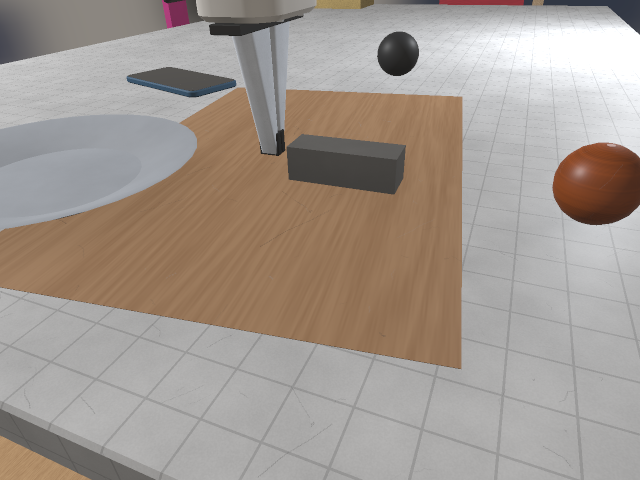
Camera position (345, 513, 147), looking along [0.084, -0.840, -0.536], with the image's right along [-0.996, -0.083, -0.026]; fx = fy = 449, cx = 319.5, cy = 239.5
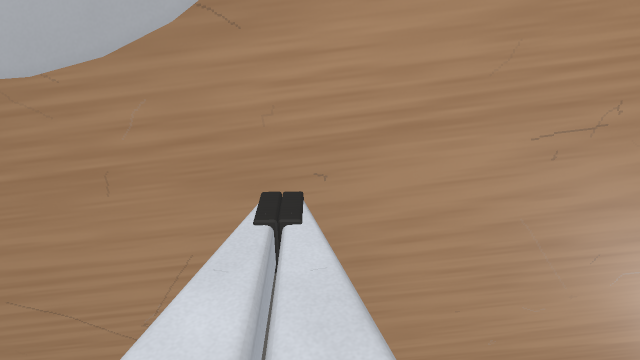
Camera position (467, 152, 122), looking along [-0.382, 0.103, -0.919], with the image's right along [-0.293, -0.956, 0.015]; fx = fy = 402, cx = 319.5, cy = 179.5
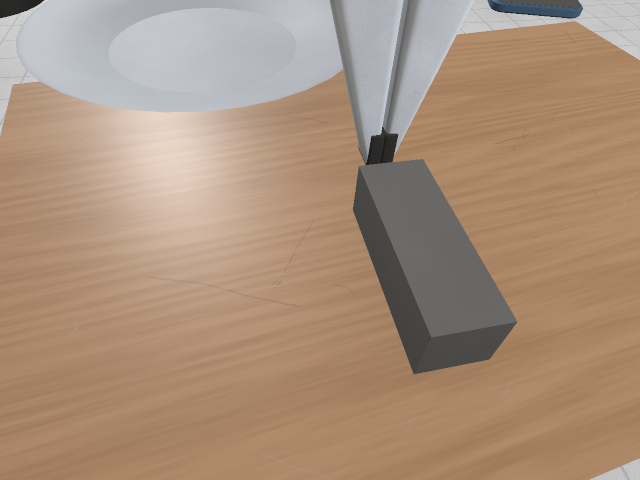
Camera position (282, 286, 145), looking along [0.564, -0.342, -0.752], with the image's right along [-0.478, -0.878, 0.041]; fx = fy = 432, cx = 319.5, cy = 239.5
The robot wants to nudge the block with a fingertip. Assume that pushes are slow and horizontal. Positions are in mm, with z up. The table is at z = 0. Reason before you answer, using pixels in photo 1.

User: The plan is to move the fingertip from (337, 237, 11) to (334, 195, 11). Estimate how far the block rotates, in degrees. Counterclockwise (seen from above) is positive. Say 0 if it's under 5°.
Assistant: Center of mass: (345, 162)
Path: (370, 190) to (375, 165)
Looking along the push, its line passes 22 mm right of the center of mass.
Pushing on the right turns it counterclockwise.
Answer: 34
